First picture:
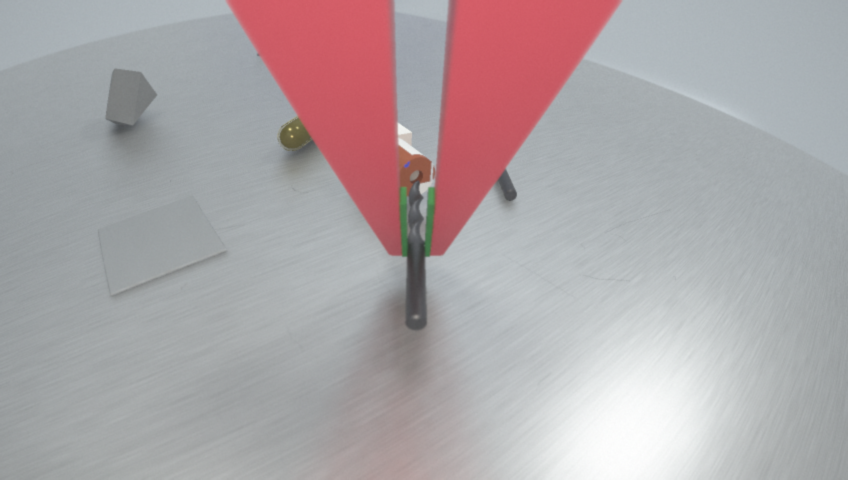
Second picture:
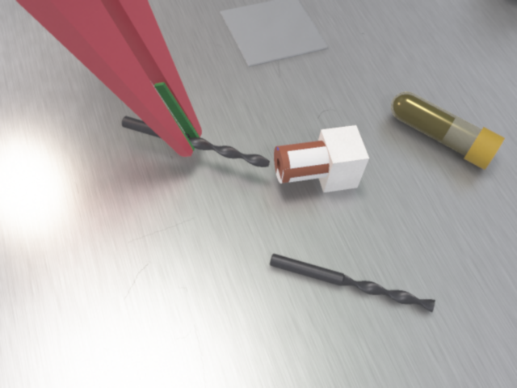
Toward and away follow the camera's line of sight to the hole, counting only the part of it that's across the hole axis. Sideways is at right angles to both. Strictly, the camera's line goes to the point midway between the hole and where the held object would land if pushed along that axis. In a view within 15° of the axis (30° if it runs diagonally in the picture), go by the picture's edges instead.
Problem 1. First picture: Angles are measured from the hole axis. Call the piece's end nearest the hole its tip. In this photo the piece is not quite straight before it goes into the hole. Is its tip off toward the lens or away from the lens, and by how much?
Away from the lens, 22°

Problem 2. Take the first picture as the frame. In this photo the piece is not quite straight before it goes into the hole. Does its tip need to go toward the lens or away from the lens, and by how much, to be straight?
Toward the lens, 22°

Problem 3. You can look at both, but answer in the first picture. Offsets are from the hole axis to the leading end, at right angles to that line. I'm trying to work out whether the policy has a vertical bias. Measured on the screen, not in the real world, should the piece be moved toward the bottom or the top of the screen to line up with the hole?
Top

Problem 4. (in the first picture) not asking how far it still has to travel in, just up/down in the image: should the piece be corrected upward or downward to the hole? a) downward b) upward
b

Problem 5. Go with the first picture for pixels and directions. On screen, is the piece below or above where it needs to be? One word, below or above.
below

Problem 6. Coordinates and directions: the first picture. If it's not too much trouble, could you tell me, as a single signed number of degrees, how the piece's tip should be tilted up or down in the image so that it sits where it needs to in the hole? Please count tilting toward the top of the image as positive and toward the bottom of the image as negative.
-21°

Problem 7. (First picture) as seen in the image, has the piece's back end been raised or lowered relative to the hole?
it's been lowered.

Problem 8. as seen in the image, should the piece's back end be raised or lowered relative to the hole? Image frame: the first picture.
it should be raised.
